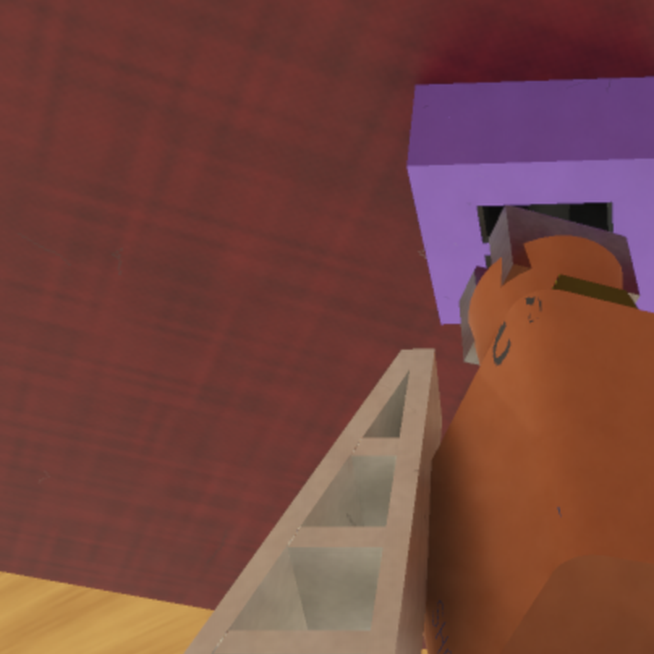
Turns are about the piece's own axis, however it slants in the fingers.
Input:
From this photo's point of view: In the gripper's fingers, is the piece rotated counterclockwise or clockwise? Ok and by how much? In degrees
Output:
Clockwise, 24 deg
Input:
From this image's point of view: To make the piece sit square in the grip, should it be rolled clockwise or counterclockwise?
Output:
Counterclockwise
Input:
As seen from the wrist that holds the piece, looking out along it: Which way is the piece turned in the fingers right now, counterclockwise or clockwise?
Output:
Clockwise
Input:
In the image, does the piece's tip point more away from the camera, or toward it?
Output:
Away
